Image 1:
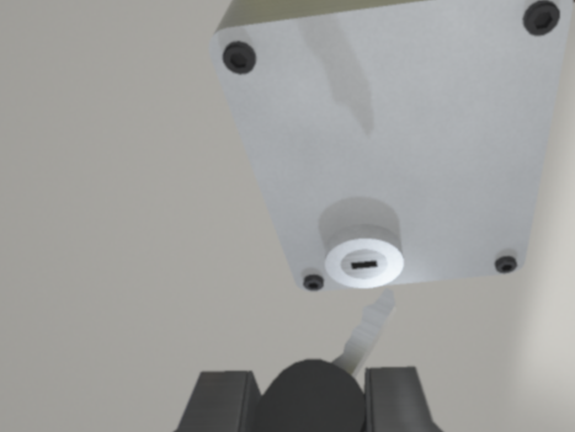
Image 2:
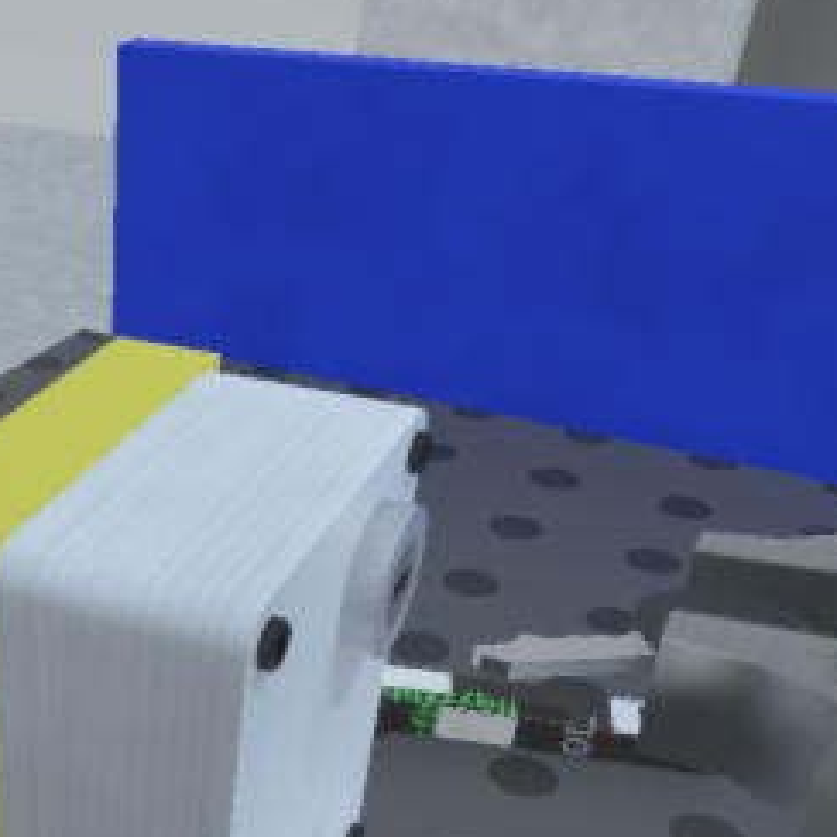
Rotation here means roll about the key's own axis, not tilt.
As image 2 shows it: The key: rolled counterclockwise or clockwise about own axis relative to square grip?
Clockwise
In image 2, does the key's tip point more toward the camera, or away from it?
Toward
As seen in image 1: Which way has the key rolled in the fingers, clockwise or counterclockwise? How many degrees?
Counterclockwise, 11°
